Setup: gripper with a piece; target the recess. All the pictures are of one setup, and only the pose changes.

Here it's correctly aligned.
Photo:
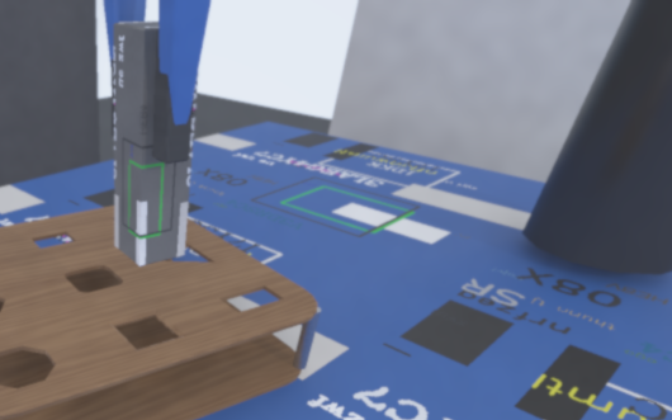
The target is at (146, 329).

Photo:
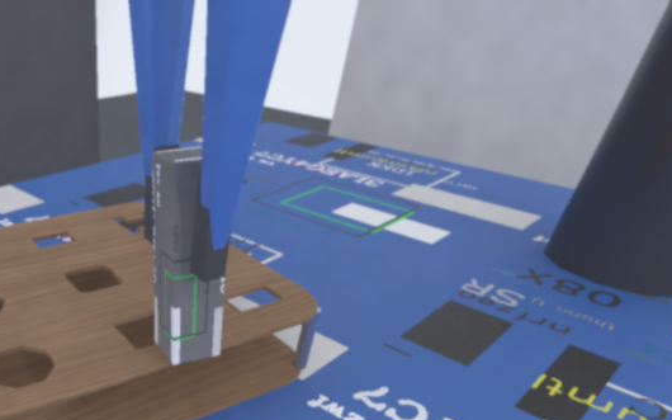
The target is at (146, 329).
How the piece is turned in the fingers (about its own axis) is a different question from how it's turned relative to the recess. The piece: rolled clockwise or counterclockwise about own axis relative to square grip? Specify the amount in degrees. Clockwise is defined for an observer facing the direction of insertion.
Clockwise, 10 deg

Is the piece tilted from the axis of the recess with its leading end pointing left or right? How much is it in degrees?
Right, 3 deg

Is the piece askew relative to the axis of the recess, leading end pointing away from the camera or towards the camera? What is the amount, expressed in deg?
Towards, 4 deg

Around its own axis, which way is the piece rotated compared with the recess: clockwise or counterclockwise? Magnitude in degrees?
Clockwise, 10 deg
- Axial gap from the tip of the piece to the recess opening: 0.9 mm

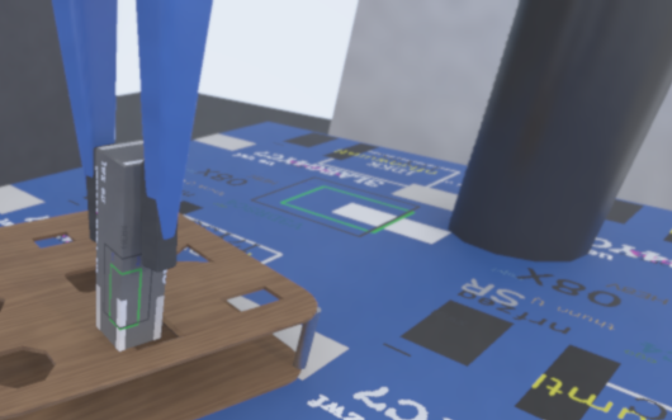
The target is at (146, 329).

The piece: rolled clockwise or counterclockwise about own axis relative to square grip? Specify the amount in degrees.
Clockwise, 7 deg

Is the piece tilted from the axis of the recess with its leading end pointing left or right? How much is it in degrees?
Left, 2 deg

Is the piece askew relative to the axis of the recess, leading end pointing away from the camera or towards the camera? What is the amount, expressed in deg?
Away, 3 deg

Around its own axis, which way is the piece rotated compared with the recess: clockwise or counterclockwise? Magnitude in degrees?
Counterclockwise, 2 deg
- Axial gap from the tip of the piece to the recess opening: 0.6 mm

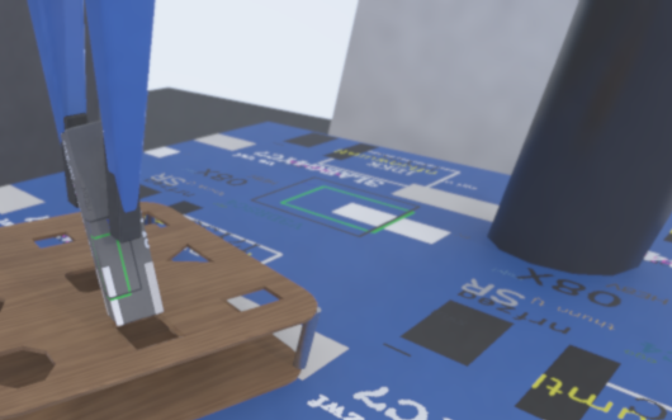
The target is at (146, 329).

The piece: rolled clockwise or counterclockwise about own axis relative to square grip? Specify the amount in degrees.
Clockwise, 12 deg

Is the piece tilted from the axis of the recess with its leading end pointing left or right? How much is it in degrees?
Right, 14 deg

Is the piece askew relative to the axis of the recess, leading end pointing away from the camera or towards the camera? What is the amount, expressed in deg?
Towards, 14 deg

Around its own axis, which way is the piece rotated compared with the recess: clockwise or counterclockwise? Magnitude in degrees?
Clockwise, 13 deg
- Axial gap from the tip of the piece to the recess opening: 5.8 mm

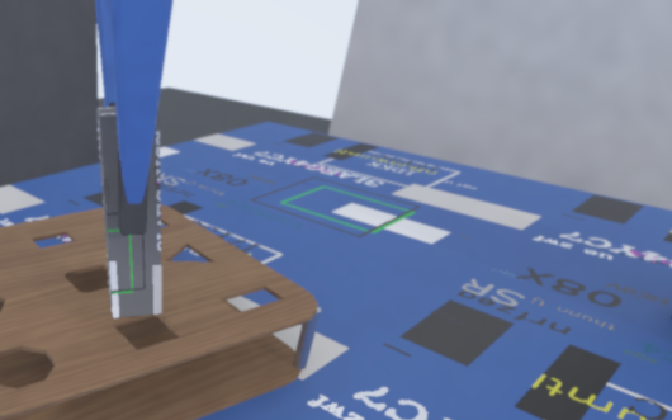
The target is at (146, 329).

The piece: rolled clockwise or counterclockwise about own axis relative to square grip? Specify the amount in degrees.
Clockwise, 2 deg

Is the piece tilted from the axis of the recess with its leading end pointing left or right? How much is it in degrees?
Right, 3 deg

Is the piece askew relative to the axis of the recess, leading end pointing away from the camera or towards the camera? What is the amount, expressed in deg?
Towards, 5 deg

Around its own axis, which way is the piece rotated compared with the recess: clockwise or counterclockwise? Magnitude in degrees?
Clockwise, 22 deg
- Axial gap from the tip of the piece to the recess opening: 8.3 mm

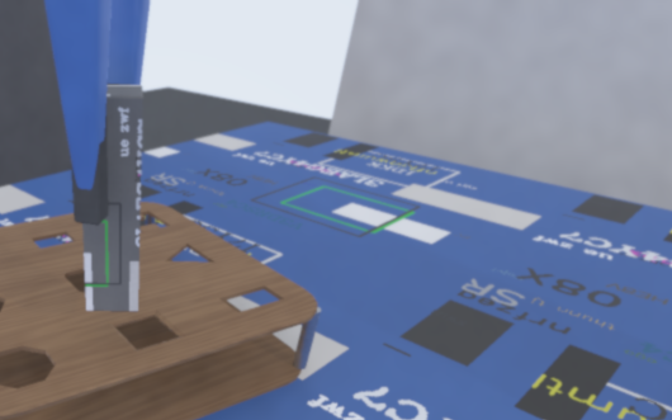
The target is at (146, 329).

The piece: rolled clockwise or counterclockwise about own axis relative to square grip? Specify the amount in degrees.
Counterclockwise, 16 deg

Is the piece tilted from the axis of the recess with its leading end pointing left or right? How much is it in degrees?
0 deg

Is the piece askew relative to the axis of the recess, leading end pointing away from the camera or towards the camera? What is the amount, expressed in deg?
0 deg

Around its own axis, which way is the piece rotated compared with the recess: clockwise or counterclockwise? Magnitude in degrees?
Clockwise, 29 deg
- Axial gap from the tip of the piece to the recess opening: 14.3 mm

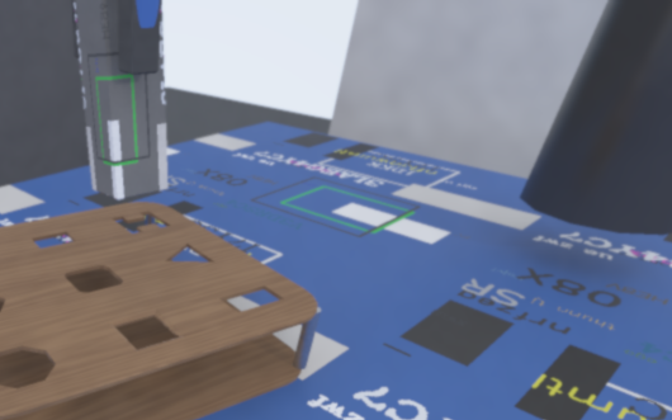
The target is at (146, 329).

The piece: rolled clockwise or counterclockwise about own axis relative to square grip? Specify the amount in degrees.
0 deg

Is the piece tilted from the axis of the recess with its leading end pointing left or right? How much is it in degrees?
Right, 5 deg

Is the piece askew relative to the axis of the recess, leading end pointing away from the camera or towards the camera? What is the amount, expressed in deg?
Towards, 6 deg

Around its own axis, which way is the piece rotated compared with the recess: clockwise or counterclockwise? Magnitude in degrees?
0 deg
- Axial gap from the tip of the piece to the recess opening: 45.8 mm

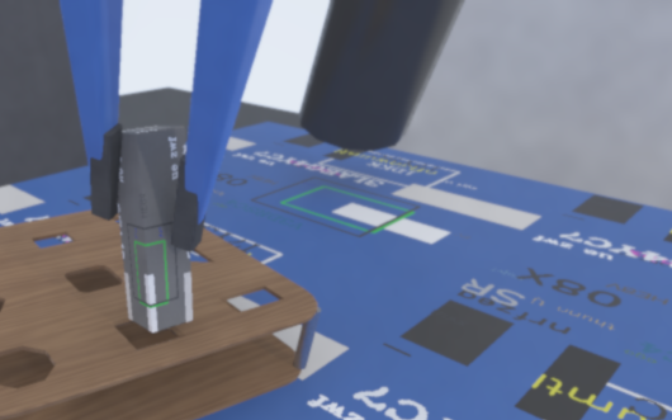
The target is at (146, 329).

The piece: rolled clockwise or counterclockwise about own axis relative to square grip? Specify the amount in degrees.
Clockwise, 32 deg

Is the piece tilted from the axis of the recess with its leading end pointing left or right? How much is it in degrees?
Right, 6 deg

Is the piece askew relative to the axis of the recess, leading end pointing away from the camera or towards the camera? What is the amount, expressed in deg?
Towards, 10 deg

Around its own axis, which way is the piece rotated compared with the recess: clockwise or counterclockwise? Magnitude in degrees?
Counterclockwise, 1 deg
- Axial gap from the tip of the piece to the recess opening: 3.3 mm
